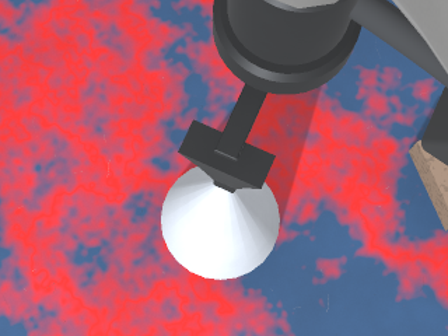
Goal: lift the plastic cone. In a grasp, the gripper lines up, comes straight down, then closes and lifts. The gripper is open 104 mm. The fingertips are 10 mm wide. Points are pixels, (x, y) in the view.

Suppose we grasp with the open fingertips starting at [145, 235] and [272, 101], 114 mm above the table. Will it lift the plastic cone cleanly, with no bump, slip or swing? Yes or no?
No
